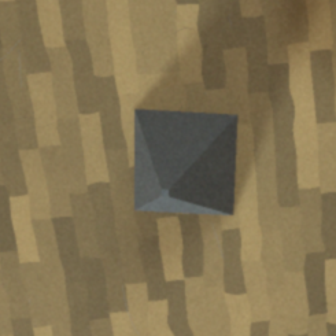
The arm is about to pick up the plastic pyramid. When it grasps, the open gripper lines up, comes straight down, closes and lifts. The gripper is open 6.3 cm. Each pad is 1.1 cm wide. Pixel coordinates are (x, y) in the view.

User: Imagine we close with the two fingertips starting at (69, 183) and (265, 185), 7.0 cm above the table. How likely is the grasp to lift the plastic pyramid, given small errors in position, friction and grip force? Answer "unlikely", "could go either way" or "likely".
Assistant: could go either way
